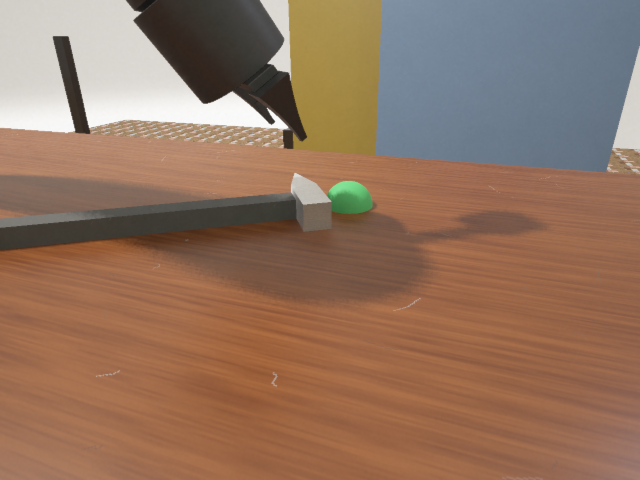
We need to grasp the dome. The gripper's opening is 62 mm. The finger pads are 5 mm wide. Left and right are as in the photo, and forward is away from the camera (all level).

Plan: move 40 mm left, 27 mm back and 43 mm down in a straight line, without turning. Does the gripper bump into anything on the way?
No.
